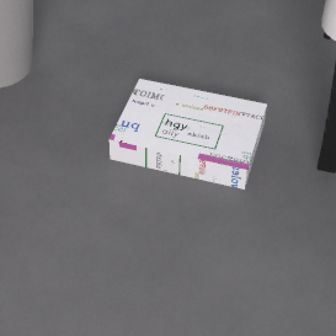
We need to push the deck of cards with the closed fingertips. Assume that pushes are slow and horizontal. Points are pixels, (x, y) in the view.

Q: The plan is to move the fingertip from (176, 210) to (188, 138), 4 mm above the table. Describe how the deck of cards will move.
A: It slides along with almost no turn.
